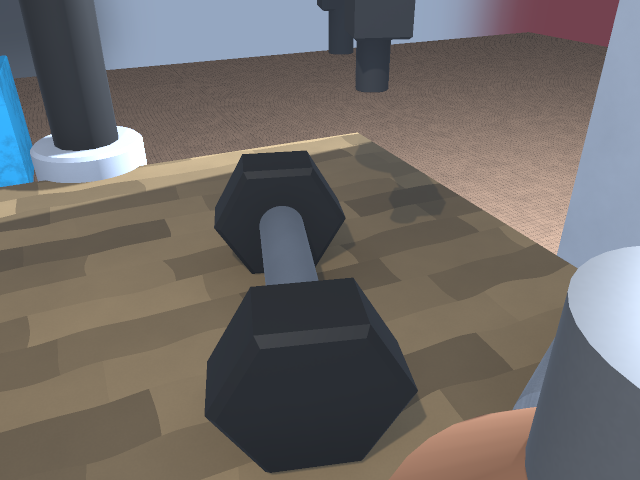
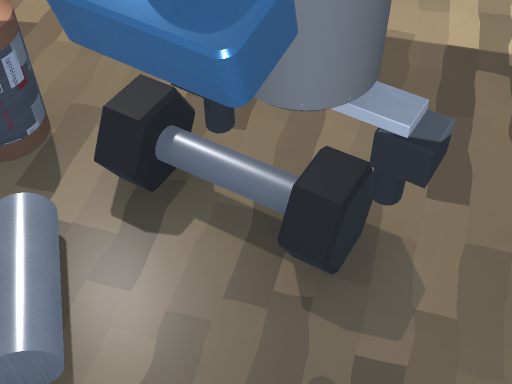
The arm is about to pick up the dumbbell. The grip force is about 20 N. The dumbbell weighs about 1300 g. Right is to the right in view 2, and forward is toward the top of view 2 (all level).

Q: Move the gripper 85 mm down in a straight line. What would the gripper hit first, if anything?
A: Nothing
